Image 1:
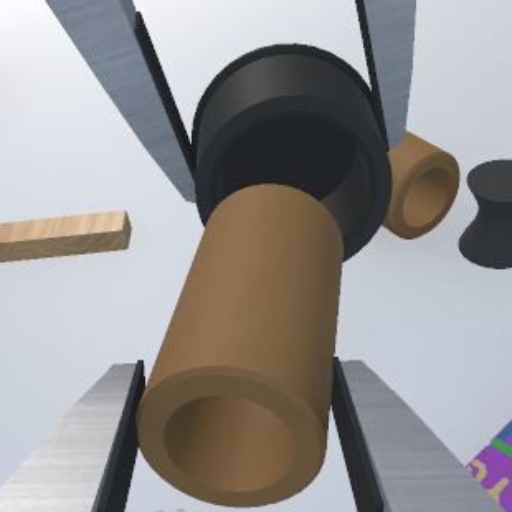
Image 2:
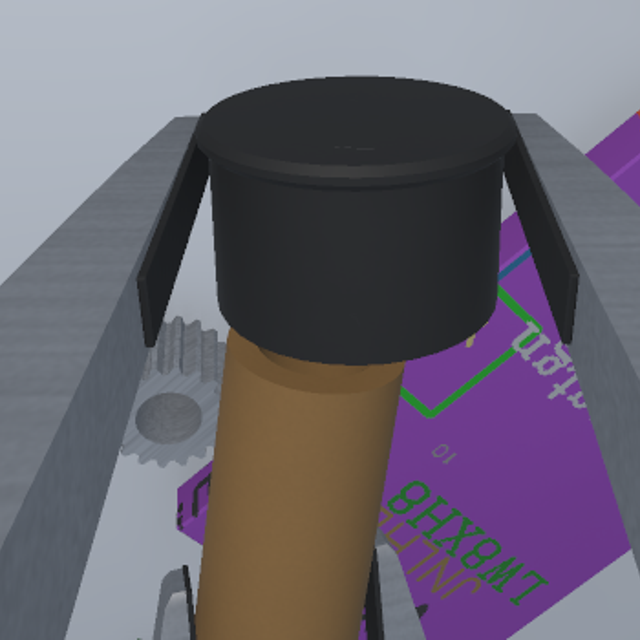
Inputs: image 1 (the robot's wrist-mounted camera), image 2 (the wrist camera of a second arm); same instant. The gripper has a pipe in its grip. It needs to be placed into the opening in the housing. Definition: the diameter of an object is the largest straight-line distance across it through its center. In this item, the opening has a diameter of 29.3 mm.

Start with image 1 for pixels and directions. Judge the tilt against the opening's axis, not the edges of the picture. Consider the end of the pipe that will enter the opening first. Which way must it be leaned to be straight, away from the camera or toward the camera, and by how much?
Toward the camera, 1.9°
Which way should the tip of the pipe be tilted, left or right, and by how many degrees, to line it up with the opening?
Left, 8.9 degrees
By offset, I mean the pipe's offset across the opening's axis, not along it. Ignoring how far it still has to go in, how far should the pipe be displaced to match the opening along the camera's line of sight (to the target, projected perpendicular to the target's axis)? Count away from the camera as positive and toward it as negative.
-5.0 mm
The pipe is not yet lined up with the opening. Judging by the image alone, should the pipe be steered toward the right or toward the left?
Toward the right
